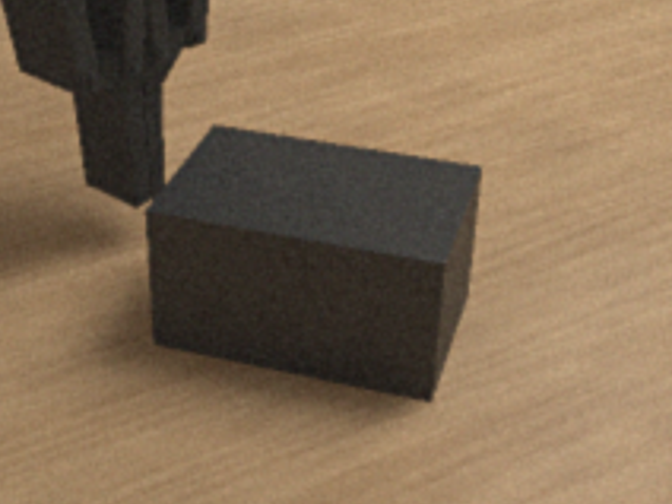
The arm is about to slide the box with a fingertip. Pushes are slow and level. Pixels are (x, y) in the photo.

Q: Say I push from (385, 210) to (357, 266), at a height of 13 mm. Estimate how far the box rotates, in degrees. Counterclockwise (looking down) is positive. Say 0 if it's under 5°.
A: -23

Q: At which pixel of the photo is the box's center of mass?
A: (317, 256)
